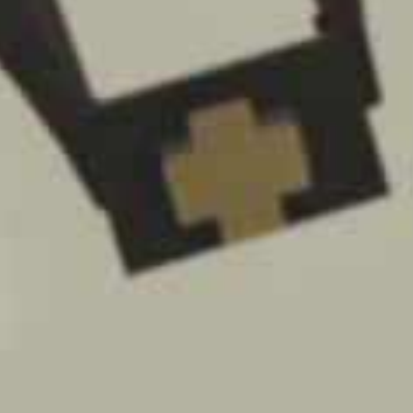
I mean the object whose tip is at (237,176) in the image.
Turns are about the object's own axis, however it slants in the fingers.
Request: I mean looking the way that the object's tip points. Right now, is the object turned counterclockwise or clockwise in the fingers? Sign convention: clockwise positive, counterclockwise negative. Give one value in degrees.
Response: -4
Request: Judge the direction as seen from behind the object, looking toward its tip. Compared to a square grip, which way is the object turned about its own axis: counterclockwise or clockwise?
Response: Counterclockwise
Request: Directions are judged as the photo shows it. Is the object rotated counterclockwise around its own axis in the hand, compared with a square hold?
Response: No
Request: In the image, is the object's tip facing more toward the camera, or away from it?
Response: Toward
